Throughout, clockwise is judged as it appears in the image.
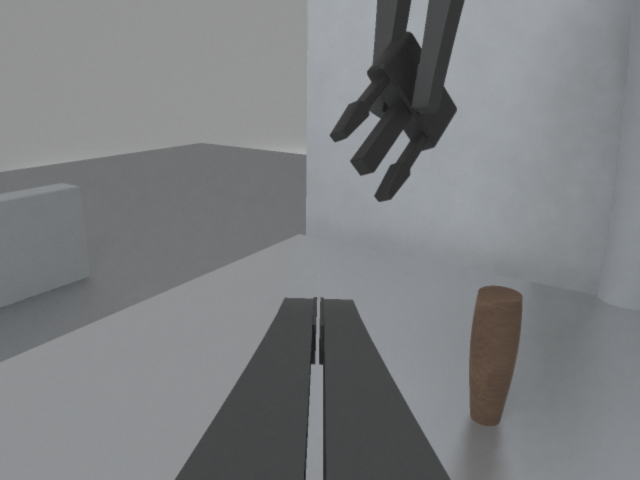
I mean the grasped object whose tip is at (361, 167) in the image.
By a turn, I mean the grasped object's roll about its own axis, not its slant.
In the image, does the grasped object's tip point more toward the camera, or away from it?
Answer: toward
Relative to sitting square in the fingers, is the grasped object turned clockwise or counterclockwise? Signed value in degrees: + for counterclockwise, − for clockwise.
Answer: +13.2
